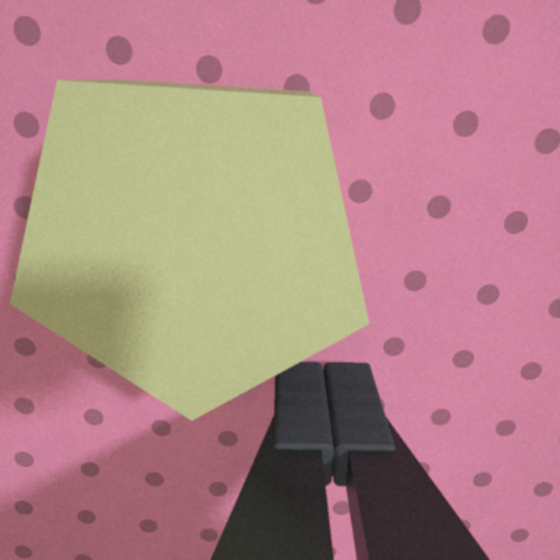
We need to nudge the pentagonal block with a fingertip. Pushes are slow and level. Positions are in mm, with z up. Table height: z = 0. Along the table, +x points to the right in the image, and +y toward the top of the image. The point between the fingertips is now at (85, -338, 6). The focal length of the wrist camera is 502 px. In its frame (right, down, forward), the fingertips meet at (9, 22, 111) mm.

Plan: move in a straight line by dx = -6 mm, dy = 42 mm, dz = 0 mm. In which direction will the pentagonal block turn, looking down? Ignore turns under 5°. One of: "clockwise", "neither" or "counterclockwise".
counterclockwise

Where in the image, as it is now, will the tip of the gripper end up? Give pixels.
(296, 188)
